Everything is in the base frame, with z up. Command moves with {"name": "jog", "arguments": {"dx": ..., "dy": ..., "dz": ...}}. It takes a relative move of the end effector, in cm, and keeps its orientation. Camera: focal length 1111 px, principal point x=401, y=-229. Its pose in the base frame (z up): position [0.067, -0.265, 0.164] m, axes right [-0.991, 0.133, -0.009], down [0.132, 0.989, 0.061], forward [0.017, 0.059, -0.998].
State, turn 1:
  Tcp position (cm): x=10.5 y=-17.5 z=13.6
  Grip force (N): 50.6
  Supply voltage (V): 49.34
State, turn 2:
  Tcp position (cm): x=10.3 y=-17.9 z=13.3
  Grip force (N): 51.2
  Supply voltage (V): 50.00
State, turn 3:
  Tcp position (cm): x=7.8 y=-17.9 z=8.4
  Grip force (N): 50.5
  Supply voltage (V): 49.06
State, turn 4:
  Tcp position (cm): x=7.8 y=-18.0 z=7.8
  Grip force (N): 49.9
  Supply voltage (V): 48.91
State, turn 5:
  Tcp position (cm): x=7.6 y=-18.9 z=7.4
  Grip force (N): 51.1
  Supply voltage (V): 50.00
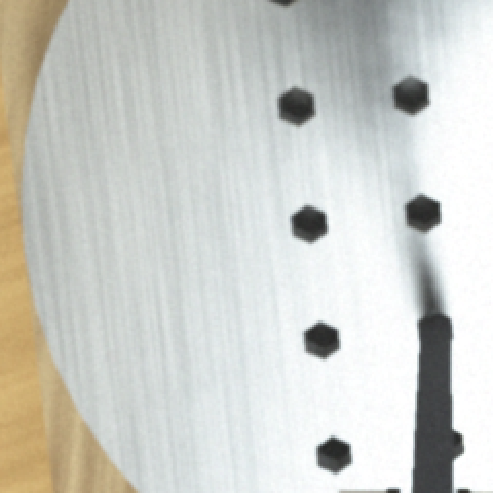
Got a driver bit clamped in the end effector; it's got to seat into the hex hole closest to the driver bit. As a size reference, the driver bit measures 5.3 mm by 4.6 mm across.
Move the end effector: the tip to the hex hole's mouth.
{"name": "jog", "arguments": {"dx": 0.0, "dy": 0.0, "dz": 0.0}}
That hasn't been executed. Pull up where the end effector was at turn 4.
x=7.8 y=-18.0 z=7.8
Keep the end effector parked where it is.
{"name": "jog", "arguments": {"dx": 0.0, "dy": 0.0, "dz": 0.0}}
